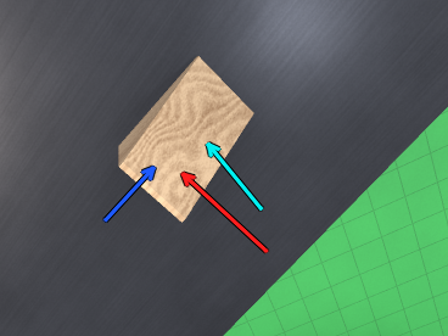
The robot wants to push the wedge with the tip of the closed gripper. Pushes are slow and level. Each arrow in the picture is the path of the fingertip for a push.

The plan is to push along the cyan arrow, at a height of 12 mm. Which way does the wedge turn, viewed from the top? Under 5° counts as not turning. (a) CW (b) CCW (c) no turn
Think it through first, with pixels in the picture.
The push goes from (261, 208) to (208, 144).
In the picture, it goes mostly up.
The center of mass is at (176, 147).
The push's line passes right of the center of mass.
Pushing up, right of the center of mass, turns it counterclockwise.
Answer: b
